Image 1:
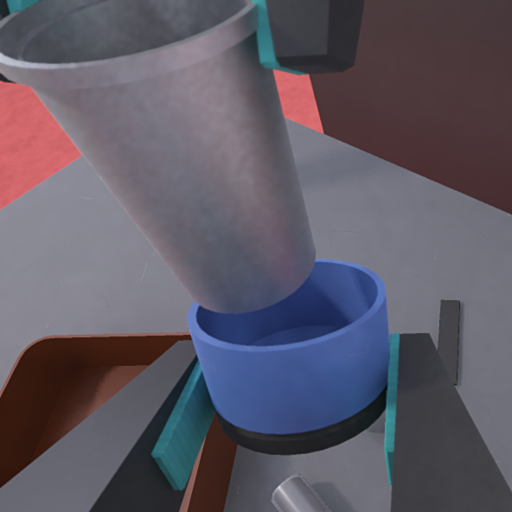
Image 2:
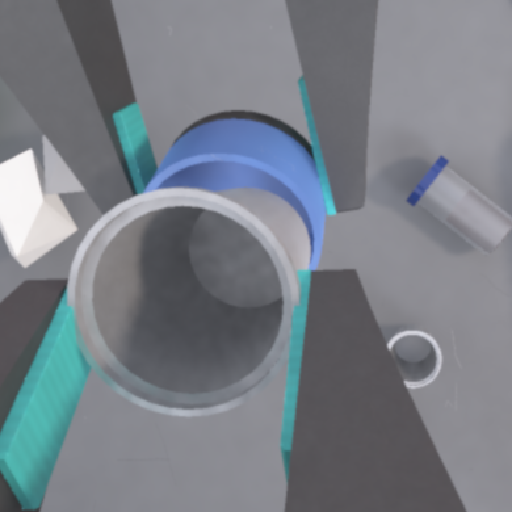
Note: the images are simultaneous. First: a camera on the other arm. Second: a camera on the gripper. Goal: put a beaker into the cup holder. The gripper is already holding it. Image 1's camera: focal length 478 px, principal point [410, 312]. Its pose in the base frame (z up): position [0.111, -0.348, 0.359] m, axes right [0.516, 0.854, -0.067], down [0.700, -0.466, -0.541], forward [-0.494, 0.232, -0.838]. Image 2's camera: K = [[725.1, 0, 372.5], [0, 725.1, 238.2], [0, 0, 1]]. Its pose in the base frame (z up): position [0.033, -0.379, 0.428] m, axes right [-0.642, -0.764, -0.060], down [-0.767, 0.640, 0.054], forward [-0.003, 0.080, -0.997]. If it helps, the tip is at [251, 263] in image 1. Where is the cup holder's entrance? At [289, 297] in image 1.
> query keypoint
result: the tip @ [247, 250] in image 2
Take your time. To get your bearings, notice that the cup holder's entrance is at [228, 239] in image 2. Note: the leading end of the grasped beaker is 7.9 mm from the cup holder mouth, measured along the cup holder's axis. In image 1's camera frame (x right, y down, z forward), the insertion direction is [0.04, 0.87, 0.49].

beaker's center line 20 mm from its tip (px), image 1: [207, 169]
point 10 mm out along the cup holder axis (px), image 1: [280, 248]
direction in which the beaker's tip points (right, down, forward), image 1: [0.07, 0.63, 0.77]
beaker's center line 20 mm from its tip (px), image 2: [222, 271]
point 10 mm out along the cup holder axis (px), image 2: [219, 266]
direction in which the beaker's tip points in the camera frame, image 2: [0.04, -0.16, 0.99]
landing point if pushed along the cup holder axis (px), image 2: [253, 229]
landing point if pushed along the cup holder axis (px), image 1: [260, 301]
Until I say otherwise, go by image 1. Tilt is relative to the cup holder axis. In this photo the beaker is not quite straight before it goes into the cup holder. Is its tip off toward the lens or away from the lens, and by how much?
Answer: Away from the lens, 20°
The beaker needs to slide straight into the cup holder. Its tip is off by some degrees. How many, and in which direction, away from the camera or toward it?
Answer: 20 degrees, away from the camera.
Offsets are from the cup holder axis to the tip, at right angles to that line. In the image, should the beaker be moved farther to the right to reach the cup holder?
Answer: Yes
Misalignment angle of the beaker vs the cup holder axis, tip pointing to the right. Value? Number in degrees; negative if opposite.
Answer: 9
